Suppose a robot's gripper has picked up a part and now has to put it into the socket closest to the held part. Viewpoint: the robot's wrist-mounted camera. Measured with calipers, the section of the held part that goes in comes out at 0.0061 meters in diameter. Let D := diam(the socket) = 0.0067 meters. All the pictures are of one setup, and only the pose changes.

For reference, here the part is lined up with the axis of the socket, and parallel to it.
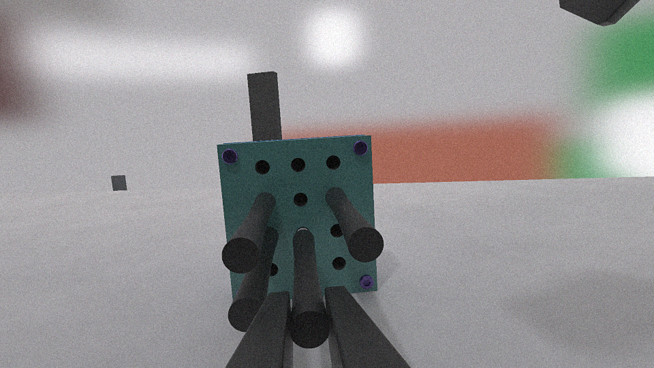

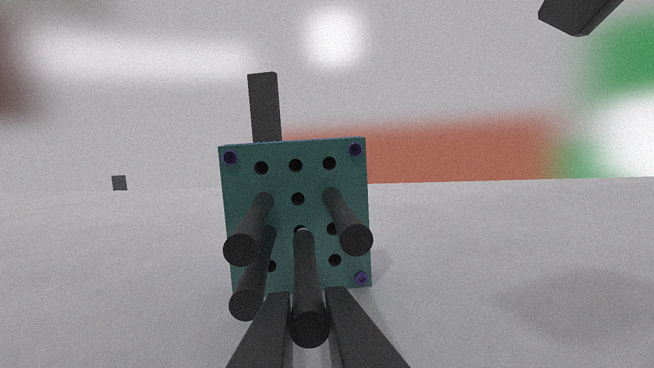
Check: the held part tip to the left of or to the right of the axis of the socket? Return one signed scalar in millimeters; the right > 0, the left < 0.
1.3
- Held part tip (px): [303, 233]
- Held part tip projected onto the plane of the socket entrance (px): [302, 229]

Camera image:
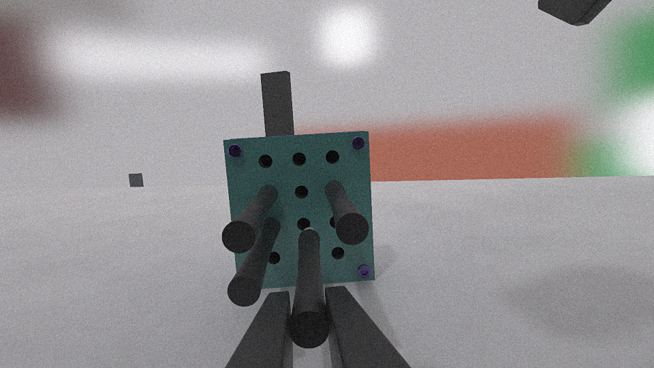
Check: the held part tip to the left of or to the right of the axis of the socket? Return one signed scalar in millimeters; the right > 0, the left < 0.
2.8
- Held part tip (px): [309, 233]
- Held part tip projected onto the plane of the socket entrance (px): [309, 227]
